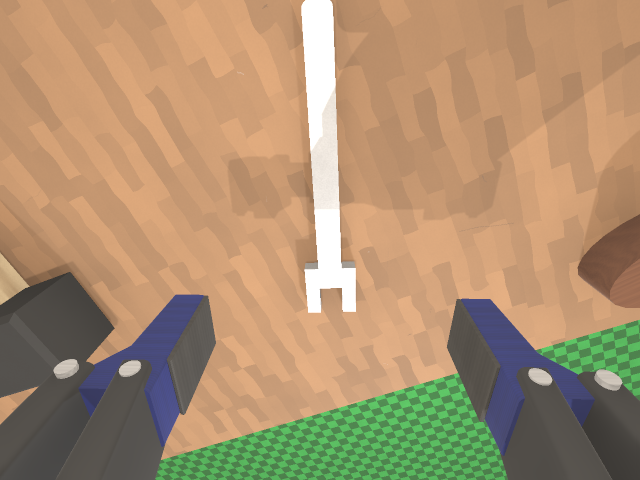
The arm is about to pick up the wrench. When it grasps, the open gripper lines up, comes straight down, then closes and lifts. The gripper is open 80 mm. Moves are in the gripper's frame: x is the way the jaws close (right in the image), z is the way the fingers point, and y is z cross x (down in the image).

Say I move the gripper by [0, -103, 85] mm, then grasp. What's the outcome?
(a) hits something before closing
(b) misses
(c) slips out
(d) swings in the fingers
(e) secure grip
e

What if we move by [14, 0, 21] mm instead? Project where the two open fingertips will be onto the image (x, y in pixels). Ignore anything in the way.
[264, 286] and [470, 289]

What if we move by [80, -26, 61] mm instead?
[418, 193] and [595, 194]

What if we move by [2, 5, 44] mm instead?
[248, 267] and [422, 269]

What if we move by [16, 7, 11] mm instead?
[266, 317] and [481, 320]

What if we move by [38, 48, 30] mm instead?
[325, 362] and [495, 365]

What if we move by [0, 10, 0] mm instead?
[216, 342] and [446, 347]

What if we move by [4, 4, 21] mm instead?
[241, 294] and [443, 297]

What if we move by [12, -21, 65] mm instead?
[272, 200] and [438, 202]
